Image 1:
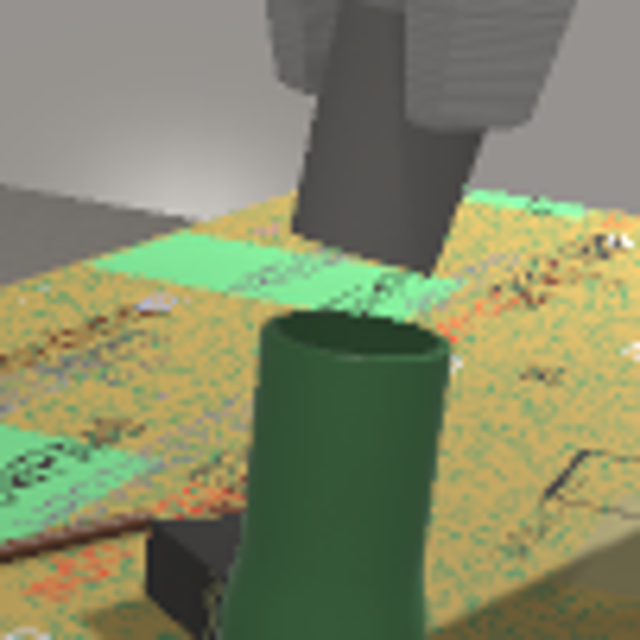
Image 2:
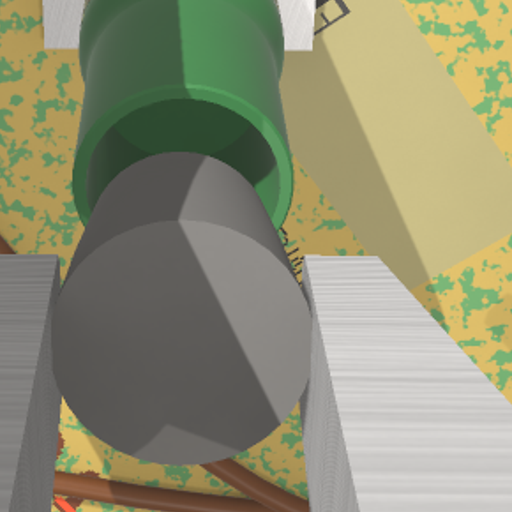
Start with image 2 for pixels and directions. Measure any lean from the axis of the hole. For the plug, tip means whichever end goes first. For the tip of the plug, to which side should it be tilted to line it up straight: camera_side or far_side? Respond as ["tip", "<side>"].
["tip", "camera_side"]
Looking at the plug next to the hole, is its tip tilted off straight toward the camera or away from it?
Its tip is tilted off away from the camera.
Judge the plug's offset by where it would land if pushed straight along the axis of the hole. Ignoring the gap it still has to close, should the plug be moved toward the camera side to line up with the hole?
Yes
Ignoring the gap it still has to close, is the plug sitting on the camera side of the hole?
No
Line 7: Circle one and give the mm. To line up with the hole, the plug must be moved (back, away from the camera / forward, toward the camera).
Forward, toward the camera, 0.8 mm
